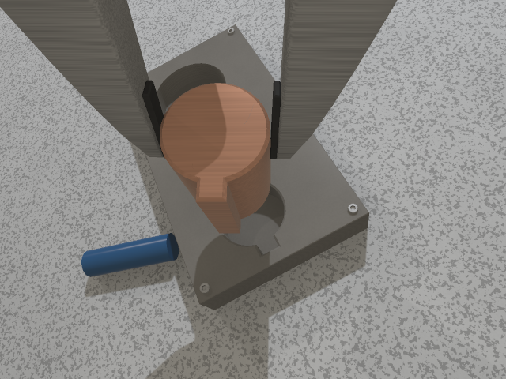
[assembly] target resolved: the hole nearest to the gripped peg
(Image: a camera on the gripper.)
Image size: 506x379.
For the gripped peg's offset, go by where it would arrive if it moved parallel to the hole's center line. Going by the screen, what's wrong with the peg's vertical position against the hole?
It's high
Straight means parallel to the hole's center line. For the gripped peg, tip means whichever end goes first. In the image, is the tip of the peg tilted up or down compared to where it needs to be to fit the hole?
up
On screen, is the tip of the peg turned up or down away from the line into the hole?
up
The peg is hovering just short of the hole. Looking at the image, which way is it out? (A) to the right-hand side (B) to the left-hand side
B
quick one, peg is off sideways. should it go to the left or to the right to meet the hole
to the right
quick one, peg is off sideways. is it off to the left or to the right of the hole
to the left
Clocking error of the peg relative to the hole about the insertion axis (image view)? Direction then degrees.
CW 26.8 deg
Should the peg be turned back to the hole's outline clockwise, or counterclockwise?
counterclockwise
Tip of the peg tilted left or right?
Left
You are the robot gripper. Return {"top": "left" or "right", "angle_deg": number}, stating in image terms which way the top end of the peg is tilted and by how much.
{"top": "right", "angle_deg": 11.2}
